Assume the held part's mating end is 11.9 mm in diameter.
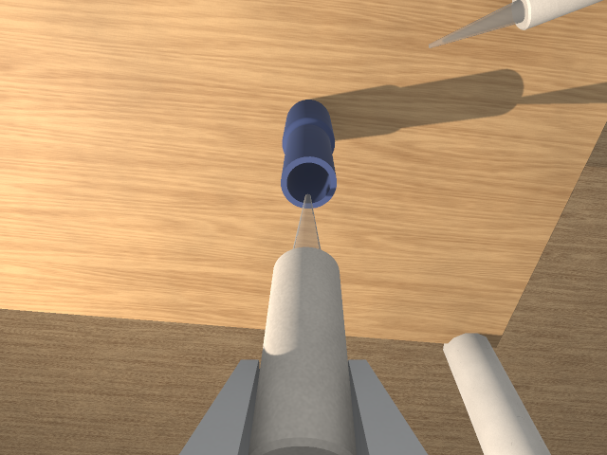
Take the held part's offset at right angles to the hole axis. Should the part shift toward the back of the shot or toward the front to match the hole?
Toward the front
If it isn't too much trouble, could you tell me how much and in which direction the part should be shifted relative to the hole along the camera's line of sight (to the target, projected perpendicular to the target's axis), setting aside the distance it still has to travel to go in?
5.1 mm toward the camera
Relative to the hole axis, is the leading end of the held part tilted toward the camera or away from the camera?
Toward
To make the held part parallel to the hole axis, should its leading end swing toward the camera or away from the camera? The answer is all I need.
Away
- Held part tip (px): (307, 196)
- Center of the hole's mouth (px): (308, 183)
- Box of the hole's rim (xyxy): [286, 162, 330, 203]
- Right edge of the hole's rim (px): (330, 183)
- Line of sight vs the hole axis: 23°
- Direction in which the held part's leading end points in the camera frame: [0.02, -0.54, 0.84]
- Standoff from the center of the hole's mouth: 2.1 mm
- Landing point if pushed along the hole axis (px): (307, 194)
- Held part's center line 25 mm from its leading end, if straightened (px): (308, 224)
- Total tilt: 3°
